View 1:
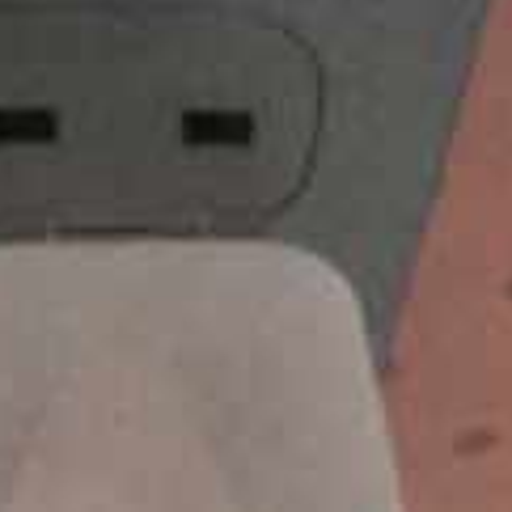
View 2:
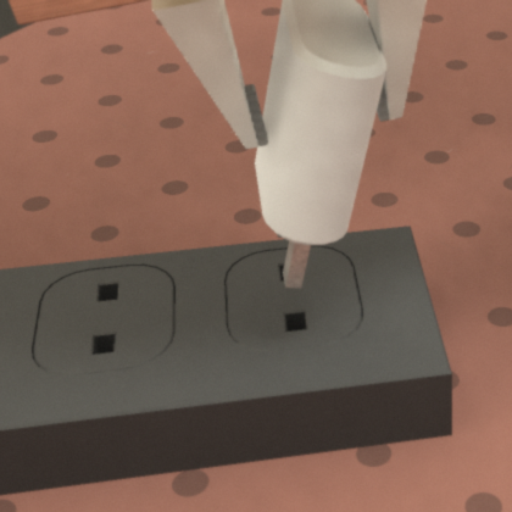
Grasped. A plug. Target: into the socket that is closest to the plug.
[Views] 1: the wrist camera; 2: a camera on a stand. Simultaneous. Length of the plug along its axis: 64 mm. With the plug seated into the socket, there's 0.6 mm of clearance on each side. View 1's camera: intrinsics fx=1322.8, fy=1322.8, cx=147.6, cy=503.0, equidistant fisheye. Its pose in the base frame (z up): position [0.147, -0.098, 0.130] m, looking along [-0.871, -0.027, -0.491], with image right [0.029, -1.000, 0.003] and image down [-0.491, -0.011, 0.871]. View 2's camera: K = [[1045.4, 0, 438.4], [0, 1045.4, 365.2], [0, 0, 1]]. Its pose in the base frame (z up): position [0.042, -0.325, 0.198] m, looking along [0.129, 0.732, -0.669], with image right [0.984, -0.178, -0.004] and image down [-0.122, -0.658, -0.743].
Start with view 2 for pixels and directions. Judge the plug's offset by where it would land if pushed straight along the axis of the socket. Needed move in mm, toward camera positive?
-1 mm

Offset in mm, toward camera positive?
1 mm

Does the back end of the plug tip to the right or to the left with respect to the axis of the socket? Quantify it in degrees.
15° right

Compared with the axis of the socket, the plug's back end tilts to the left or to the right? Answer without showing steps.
right
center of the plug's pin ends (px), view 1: (128, 220)
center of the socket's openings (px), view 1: (119, 128)
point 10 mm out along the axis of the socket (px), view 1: (118, 192)
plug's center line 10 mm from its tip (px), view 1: (129, 274)
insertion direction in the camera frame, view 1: [0.00, -0.87, 0.49]
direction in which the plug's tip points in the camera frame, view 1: [-0.02, -0.71, 0.70]
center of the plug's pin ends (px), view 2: (287, 256)
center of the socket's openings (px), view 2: (292, 295)
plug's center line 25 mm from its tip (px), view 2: (304, 174)
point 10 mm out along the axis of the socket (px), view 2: (288, 265)
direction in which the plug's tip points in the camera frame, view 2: [-0.25, 0.75, 0.62]
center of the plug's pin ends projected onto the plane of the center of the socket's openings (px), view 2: (292, 297)
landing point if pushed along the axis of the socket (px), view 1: (129, 128)

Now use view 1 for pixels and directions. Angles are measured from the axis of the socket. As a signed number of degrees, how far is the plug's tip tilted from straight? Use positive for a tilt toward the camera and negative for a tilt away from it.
-15°

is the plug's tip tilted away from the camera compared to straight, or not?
yes
